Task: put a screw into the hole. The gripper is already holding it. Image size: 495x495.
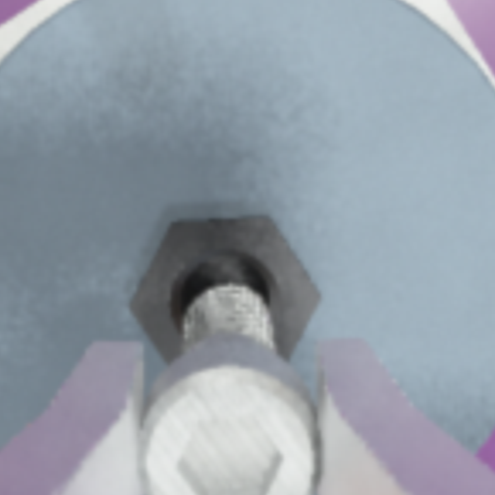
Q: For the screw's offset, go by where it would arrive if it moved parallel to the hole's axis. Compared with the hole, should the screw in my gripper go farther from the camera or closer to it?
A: It should go farther from the camera.
